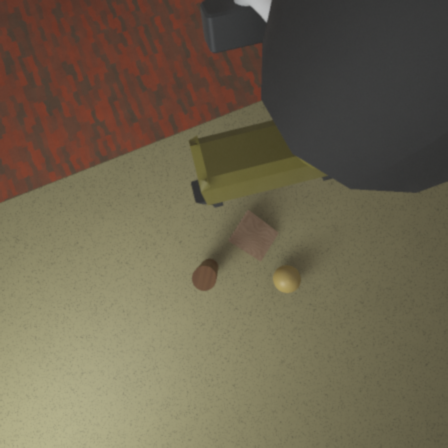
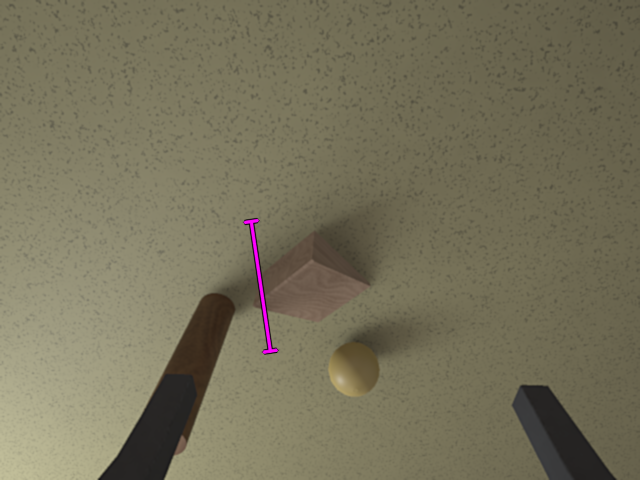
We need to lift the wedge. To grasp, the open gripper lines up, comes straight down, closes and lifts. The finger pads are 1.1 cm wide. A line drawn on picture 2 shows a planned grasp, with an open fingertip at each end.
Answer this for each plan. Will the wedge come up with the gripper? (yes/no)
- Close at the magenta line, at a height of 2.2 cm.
no
